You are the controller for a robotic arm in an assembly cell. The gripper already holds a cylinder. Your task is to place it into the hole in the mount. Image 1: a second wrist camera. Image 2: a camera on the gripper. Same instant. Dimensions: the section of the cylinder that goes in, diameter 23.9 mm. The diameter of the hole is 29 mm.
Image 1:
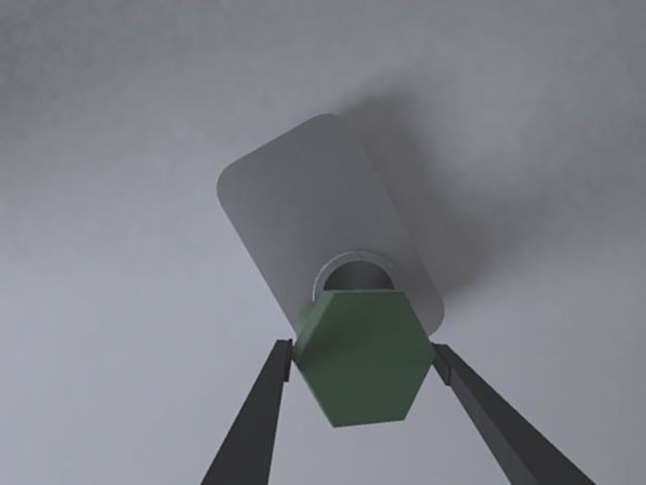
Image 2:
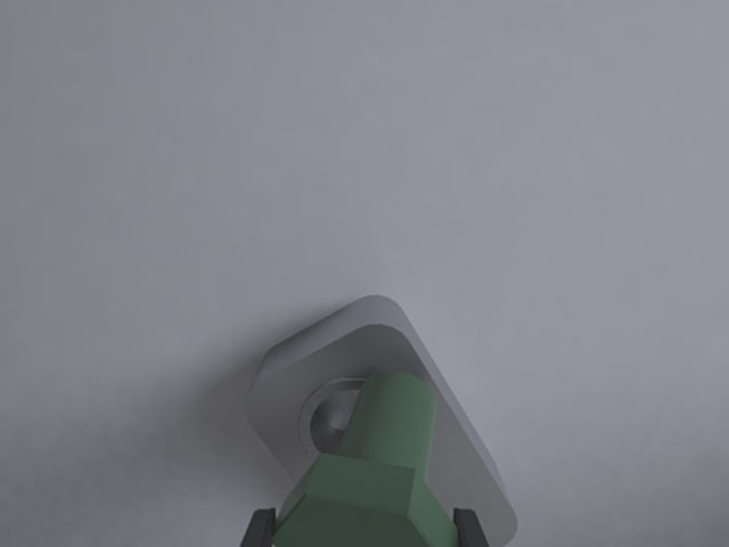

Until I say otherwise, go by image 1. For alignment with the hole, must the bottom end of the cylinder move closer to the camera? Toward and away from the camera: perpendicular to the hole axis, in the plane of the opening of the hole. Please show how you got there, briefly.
Image 1: leading end at (325, 328), hole at (358, 296)
Image 2: leading end at (397, 402), hole at (355, 429)
Let g be the gap along the axis, d the offset away from image 1's camera, and s the offset to the right in image 1
s ≈ -15.4 mm
In image 1 it looks 7.5 mm out along the axis: 0.29 g + 0.95 d + 0.15 s = 7.5
In image 2 it looks -8.3 mm out along the axis: 0.58 g - 0.79 d + 0.2 s = -8.3
Solving: g = 3.6 mm, d = 9.2 mm
Answer: yes
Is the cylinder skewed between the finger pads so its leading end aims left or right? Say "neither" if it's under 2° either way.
left
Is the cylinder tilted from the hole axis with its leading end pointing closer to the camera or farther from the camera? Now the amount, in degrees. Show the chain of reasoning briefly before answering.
Leading end at (325, 328)
30 mm back along its center line: (348, 344)
If it were straight, that would be at (327, 361)
The difference has a component of 11.2 px closer to the camera
At about 2.94 px/mm, that's 11.2 / 2.94 = 3.8 mm
Its back end leans asin(3.8 / 30) = 7° that way, so its leading end points farther from the camera
Answer: farther, 7°
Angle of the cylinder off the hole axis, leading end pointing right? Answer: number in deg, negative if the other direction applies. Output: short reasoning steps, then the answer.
Leading end at (325, 328)
30 mm back along its center line: (348, 344)
If it were straight, that would be at (327, 361)
The difference has a component of 24.3 px right
At about 3.1 px/mm, that's 24.3 / 3.1 = 7.8 mm
Its back end leans asin(7.8 / 30) = 15° that way, so its leading end points left
Answer: -15
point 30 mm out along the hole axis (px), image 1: (367, 321)
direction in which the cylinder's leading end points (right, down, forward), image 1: [-0.25, 0.03, 0.97]
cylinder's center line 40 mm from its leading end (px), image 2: (368, 520)
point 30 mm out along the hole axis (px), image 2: (352, 500)
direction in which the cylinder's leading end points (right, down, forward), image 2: [0.23, -0.46, 0.86]
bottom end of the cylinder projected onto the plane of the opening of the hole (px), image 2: (396, 395)
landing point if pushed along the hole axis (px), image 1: (325, 325)
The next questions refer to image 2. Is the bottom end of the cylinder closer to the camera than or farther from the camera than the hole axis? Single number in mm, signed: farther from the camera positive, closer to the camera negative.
-11.8
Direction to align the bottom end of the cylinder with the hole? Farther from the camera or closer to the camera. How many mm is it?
farther, 11.8 mm
